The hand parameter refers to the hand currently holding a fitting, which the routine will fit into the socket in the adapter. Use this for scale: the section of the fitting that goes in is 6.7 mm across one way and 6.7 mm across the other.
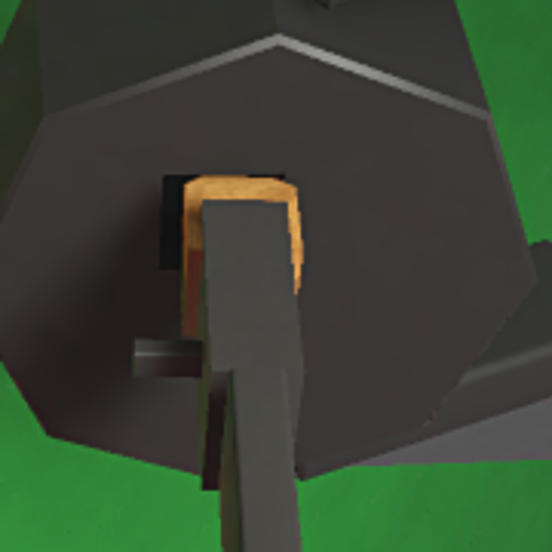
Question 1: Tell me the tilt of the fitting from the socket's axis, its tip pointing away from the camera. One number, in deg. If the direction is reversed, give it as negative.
+1
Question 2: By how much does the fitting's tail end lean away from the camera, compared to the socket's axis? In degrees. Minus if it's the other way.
-1
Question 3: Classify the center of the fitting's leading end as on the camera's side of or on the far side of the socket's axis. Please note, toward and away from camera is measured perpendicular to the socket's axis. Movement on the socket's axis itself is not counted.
Camera's side
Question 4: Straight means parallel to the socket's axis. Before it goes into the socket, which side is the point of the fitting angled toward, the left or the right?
It's angled toward the right.
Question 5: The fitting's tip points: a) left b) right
b
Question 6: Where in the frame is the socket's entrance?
[220, 222]
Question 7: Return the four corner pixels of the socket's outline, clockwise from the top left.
[163, 175], [284, 173], [274, 267], [158, 269]
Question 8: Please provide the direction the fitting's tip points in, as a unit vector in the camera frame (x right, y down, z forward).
[-0.04, -0.76, 0.65]
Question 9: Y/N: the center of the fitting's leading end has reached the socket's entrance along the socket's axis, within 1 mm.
Yes
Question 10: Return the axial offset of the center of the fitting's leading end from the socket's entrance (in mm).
0.3 mm
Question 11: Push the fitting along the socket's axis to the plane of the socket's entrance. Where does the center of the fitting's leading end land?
[234, 201]
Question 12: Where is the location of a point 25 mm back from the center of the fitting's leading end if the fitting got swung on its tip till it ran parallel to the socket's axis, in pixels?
[284, 498]
